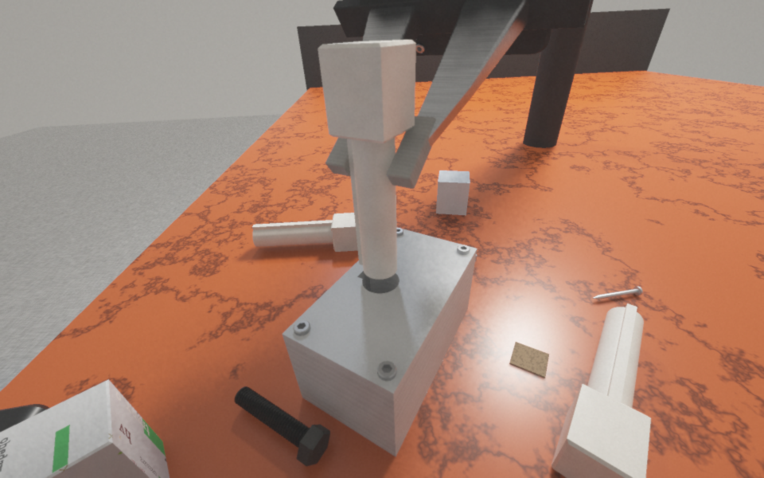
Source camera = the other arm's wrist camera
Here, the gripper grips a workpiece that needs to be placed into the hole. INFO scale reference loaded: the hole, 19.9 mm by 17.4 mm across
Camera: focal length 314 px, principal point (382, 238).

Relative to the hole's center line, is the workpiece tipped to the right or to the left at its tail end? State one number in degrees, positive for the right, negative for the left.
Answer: 0
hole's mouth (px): (380, 280)
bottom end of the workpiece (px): (380, 268)
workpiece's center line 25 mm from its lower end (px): (377, 220)
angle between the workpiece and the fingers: 53°
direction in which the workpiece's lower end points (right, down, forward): [0.04, 0.84, 0.55]
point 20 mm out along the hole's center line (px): (378, 244)
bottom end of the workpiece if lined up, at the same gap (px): (380, 269)
